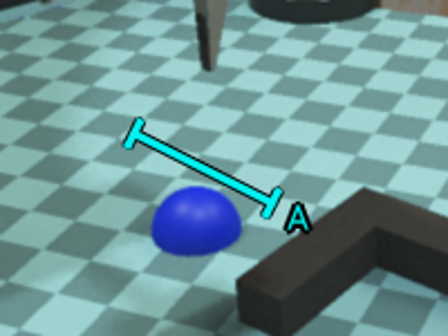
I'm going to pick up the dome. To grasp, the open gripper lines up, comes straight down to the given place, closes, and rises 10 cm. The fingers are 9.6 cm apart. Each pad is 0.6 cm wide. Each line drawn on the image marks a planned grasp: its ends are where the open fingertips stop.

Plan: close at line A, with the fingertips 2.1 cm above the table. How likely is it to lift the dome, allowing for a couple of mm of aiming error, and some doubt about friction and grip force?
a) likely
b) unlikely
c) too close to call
b
